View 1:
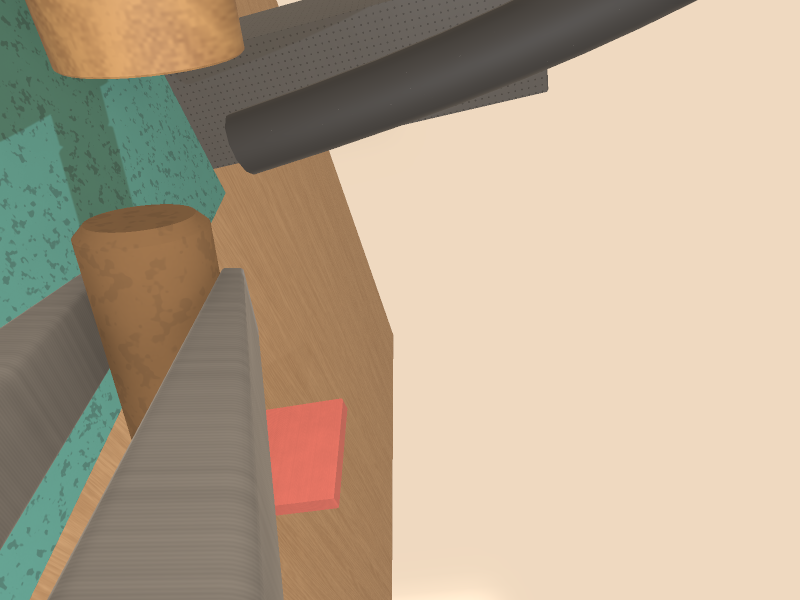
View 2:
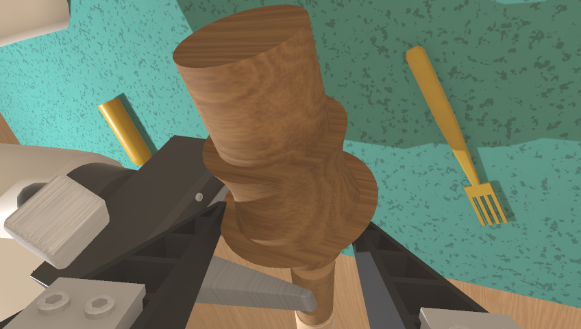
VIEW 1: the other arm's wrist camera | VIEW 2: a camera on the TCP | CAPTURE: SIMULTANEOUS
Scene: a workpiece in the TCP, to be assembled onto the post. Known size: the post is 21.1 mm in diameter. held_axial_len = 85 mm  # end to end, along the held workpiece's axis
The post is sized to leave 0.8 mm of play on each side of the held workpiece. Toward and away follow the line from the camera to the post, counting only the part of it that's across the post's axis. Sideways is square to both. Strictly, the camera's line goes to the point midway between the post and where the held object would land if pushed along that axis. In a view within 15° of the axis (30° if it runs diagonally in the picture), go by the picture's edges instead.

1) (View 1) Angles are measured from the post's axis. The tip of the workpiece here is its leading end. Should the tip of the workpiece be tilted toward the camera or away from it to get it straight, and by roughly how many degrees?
Toward the camera, 10°
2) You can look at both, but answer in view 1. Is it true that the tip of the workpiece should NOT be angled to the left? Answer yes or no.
no
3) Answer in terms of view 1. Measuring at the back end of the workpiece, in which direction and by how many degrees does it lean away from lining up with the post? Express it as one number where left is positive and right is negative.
+5°
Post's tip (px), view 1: [141, 217]
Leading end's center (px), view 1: [153, 57]
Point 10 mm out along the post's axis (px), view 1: [126, 154]
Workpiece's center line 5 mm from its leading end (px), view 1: [142, 19]
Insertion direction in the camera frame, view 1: [0.02, 0.91, 0.42]
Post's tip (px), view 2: [311, 256]
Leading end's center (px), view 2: [310, 241]
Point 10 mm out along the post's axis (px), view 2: [311, 244]
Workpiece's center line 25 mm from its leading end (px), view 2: [295, 198]
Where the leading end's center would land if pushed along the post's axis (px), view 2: [311, 269]
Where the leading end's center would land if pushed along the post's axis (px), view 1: [184, 211]
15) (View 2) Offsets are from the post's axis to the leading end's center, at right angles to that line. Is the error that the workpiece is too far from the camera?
No
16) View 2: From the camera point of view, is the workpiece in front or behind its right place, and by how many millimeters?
In front, 7 mm
